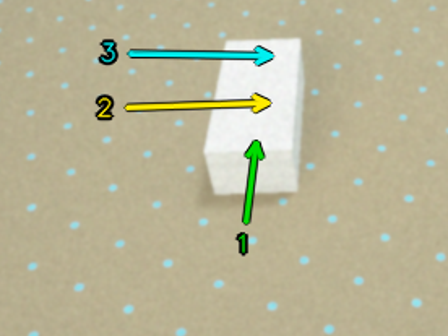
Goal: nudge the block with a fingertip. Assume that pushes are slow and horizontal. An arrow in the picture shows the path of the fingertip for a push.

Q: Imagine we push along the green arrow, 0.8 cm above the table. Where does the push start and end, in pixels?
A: From (246, 221) to (256, 143)

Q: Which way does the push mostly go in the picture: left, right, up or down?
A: up

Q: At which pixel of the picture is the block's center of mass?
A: (259, 112)

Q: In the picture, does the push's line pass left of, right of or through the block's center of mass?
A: Through it

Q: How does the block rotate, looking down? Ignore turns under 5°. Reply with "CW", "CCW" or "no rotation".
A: no rotation
